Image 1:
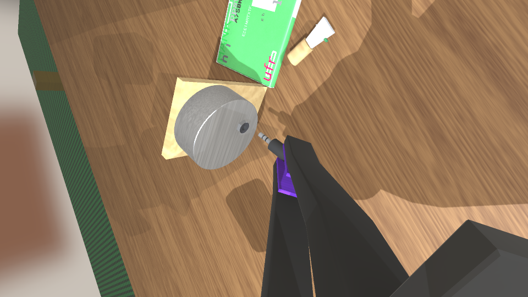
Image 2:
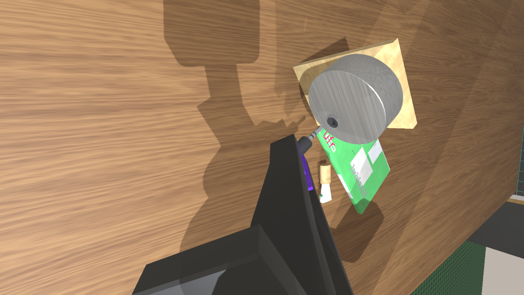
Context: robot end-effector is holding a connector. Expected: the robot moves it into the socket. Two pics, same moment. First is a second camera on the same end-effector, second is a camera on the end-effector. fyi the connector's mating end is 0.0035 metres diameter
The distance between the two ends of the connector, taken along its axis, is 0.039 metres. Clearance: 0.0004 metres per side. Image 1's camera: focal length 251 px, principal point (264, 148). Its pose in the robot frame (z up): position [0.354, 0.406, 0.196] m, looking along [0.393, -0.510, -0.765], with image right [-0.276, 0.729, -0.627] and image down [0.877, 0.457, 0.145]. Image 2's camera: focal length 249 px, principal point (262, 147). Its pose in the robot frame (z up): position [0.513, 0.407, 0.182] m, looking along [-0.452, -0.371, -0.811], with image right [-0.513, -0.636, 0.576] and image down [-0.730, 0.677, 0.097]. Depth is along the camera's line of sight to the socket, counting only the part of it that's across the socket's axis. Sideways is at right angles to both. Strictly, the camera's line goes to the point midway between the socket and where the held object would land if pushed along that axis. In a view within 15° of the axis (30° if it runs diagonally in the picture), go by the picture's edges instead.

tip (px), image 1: (259, 133)
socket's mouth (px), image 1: (244, 127)
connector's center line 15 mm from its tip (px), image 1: (273, 144)
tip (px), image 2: (317, 130)
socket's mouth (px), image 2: (332, 122)
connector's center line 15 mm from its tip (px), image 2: (305, 142)
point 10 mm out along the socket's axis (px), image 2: (324, 130)
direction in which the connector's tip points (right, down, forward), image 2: [0.66, -0.60, 0.44]
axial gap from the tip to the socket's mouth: 10.1 mm
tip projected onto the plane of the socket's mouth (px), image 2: (325, 122)
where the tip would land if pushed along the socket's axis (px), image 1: (250, 127)
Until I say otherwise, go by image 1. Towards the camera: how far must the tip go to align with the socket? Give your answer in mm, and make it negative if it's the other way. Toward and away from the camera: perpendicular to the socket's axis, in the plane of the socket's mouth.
5.5
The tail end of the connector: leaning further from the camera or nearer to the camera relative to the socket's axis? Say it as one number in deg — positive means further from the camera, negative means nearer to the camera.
-2.0
